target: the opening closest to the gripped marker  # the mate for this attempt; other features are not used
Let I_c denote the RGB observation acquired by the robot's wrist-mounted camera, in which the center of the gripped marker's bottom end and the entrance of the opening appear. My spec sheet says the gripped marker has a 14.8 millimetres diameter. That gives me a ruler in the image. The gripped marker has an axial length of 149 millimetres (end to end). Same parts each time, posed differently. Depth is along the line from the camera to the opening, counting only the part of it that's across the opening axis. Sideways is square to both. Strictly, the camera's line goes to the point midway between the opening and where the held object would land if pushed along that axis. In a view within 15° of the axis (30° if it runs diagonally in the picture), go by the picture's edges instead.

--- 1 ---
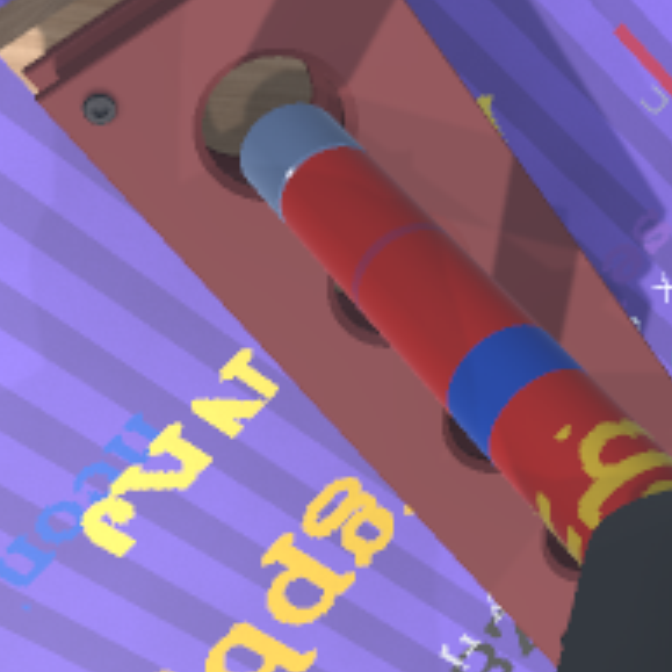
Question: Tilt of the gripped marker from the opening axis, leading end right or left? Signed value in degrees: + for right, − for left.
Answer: -9
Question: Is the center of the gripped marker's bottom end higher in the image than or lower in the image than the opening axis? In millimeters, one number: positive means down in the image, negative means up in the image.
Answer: 1.3
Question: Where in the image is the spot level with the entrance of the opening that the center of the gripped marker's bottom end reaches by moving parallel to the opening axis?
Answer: (276,134)
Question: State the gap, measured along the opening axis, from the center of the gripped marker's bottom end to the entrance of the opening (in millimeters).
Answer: 6.9 mm

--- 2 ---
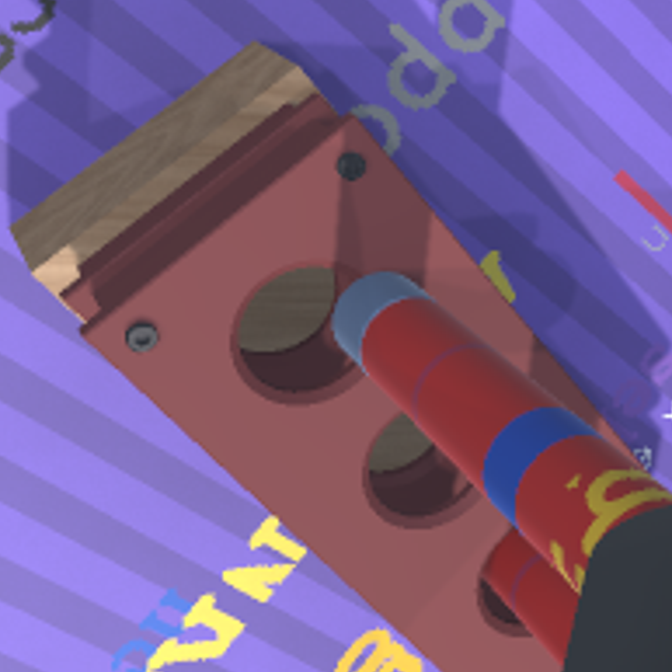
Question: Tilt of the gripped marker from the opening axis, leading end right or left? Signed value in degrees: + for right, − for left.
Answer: 0
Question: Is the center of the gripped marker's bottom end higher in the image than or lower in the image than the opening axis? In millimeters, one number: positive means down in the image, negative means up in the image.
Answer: -0.7
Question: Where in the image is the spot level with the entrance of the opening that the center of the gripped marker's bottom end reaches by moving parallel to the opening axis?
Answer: (377,314)
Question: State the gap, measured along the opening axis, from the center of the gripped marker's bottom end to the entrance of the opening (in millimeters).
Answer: 0.2 mm

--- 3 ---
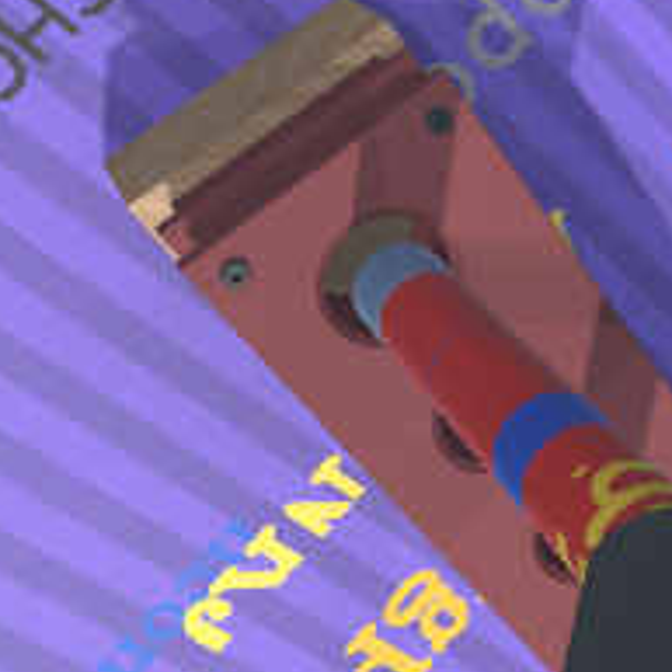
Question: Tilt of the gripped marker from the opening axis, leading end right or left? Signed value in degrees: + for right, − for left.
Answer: 0
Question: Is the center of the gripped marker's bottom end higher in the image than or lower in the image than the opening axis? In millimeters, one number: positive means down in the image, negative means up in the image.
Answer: 0.0
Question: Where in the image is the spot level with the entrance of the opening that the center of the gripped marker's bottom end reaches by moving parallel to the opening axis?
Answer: (391,279)
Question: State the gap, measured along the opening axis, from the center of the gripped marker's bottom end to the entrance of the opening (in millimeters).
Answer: 3.0 mm

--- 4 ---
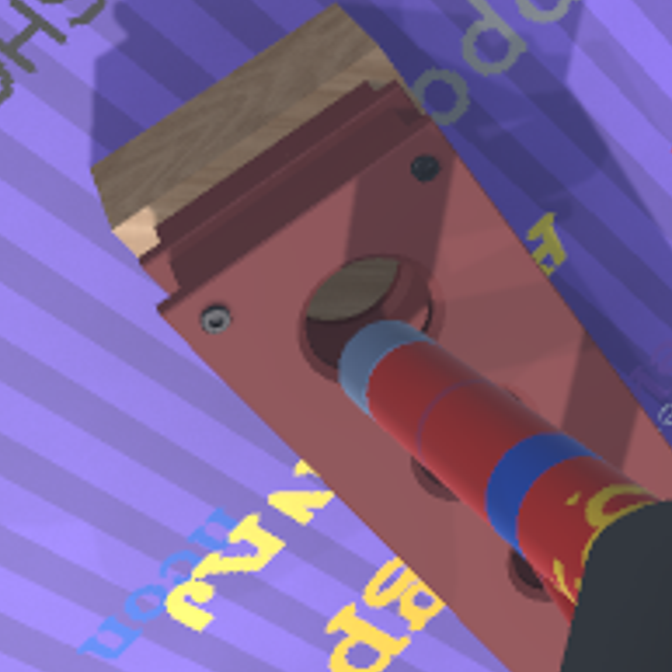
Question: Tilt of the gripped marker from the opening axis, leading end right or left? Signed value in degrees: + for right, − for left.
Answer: -8
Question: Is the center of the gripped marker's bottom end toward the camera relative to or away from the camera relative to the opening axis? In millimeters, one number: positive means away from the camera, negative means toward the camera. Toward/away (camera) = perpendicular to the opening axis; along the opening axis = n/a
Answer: 5.2
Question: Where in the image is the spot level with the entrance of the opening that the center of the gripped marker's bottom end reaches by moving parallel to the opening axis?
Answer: (375,351)
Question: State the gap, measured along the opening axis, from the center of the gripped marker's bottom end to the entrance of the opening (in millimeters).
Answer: 4.4 mm

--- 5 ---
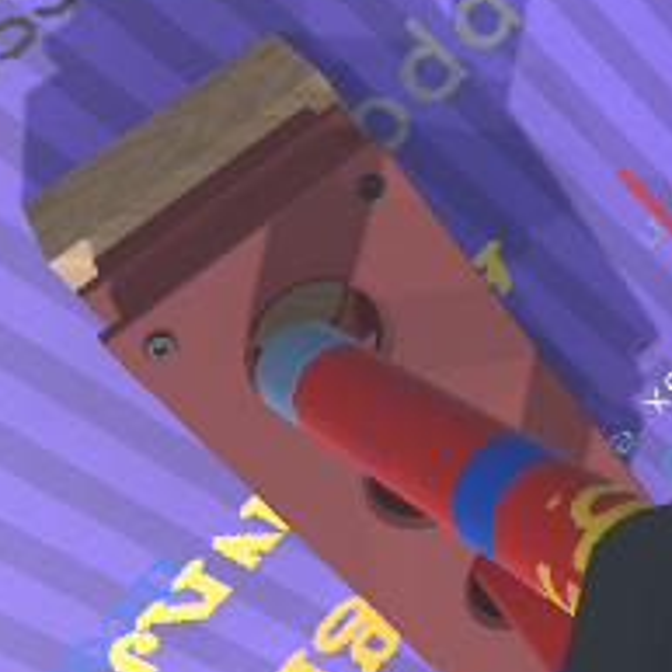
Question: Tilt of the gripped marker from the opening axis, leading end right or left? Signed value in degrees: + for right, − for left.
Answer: -8
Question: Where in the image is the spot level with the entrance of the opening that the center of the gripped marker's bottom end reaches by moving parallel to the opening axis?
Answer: (291,352)
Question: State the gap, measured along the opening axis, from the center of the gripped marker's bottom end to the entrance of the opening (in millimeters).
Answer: 5.2 mm

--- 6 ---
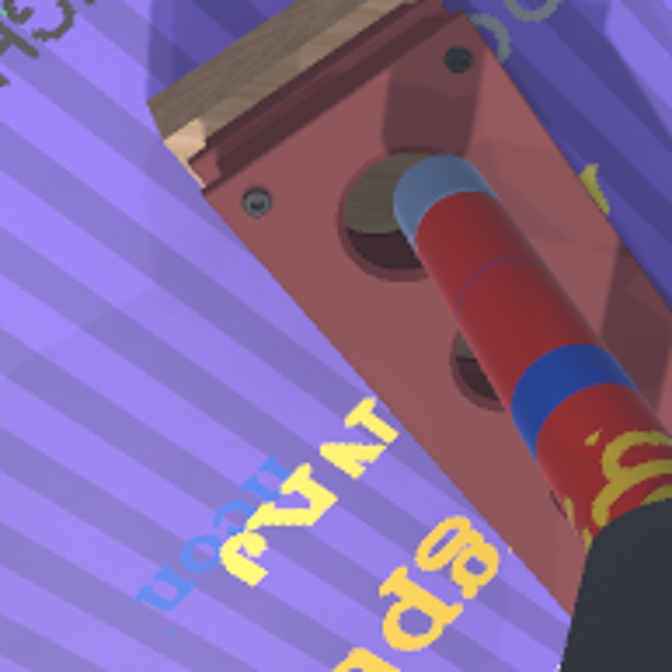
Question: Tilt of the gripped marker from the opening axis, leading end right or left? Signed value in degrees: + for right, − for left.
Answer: 1
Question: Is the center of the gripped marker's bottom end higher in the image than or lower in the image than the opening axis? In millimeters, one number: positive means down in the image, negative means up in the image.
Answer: -6.1
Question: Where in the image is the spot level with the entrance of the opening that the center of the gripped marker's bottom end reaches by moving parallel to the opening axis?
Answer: (421,177)
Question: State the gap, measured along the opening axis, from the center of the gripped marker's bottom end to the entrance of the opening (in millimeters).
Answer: 10.1 mm

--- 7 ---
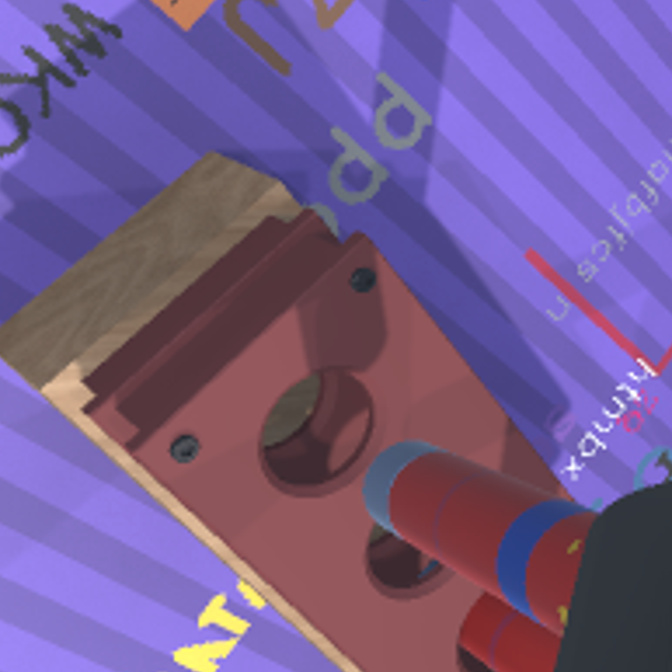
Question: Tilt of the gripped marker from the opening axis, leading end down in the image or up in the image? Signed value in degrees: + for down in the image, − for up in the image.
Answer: 2
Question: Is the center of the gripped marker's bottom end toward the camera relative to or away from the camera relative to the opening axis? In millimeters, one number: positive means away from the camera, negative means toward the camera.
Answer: 4.0
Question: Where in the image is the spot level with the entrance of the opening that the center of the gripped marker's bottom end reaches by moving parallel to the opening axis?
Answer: (341,441)
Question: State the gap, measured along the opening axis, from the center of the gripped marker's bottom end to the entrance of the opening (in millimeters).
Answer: 21.4 mm

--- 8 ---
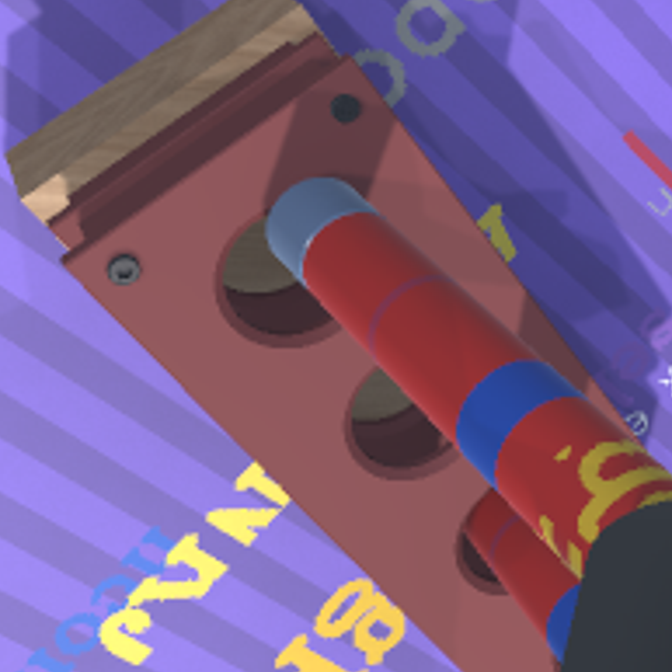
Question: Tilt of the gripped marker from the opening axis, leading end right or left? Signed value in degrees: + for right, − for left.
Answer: -7
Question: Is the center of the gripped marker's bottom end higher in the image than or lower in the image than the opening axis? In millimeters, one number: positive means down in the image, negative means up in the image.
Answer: -8.9
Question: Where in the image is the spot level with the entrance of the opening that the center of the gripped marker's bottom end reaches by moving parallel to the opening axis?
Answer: (310,217)
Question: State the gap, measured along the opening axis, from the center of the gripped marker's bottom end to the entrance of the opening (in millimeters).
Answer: 1.3 mm
